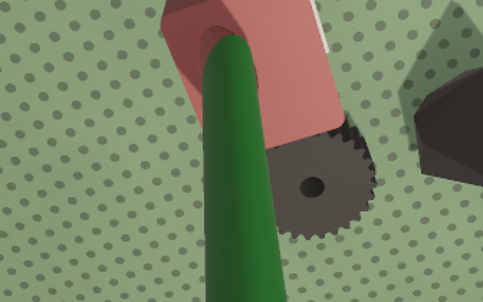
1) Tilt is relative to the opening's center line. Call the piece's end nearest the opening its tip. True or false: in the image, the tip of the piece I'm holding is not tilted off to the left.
False
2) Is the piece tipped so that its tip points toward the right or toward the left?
Its tip points toward the left.
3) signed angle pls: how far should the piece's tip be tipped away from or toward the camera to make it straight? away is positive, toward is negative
+6°
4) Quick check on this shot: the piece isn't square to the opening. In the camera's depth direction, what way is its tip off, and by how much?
Toward the camera, 6°
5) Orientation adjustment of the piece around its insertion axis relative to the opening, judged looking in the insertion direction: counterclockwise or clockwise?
counterclockwise
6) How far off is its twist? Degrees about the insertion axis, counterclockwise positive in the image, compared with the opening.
-28
